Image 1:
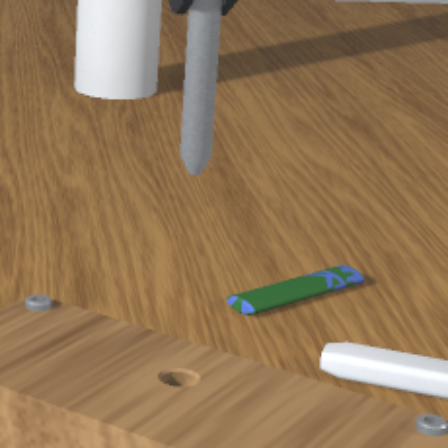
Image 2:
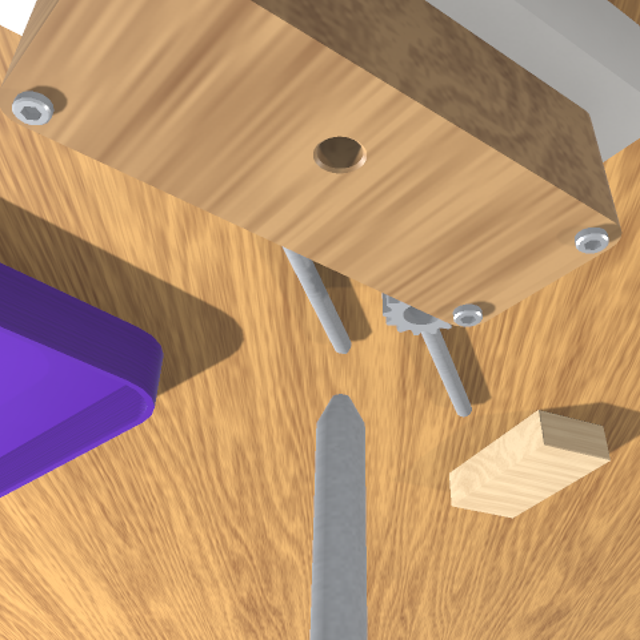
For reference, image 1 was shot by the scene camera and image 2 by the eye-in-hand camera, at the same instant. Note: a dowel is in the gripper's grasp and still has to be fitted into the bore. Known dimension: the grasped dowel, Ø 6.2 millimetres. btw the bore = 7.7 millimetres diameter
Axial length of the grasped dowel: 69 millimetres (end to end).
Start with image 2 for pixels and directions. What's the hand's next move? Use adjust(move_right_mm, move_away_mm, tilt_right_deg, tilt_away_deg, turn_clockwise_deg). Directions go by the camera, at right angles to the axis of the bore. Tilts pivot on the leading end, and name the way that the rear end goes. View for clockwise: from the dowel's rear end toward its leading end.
adjust(-0.5, 0.3, 0, 0, 0)
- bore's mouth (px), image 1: (179, 377)
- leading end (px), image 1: (194, 173)
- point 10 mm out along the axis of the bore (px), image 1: (182, 332)
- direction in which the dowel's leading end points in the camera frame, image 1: [-0.04, 0.96, 0.26]
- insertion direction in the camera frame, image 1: [-0.04, 0.96, 0.26]
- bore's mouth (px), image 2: (339, 155)
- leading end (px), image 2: (340, 398)
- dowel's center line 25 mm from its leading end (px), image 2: (338, 608)
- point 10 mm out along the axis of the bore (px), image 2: (339, 201)
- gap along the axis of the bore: 43.7 mm
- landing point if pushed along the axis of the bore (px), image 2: (343, 154)
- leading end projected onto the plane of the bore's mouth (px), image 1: (181, 376)
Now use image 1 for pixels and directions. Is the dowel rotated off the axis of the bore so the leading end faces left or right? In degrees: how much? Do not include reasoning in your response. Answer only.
0.0°
